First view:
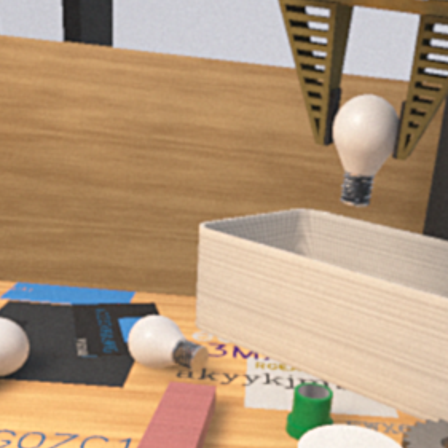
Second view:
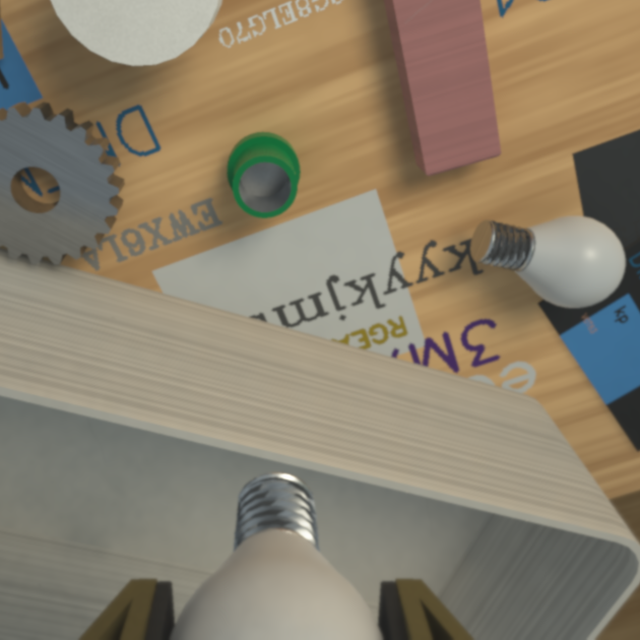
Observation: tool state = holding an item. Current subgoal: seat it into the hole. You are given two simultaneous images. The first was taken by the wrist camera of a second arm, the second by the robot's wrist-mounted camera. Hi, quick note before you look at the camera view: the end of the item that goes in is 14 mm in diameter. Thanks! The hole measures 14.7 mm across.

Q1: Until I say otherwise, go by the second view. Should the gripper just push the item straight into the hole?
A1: Not yet. Swing the item's rear end 2 degrees right and 5 degrees farther from the camera, pivoting on its leading end. Shift the item 2.4 mm right and 32.1 mm closer to the camera. Then push it straight in.
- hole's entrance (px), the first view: (313, 391)
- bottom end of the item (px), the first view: (354, 202)
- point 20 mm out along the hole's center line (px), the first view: (318, 351)
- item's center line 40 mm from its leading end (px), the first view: (369, 109)
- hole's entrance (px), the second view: (265, 187)
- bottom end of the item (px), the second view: (276, 502)
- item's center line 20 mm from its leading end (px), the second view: (276, 600)
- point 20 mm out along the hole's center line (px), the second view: (267, 211)
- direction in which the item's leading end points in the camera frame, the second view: [0.00, -0.32, 0.95]
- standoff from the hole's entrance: 82.3 mm
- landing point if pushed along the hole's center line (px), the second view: (264, 290)
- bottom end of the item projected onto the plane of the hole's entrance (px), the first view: (332, 366)
